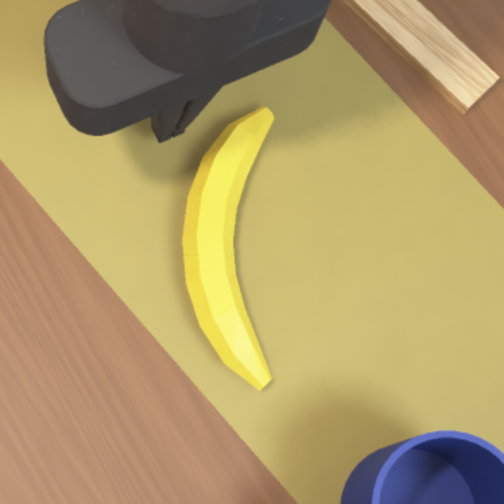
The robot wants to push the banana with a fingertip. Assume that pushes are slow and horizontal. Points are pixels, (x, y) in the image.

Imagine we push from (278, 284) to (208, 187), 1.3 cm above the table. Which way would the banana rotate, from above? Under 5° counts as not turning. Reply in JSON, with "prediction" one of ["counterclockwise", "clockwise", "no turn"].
{"prediction": "counterclockwise"}
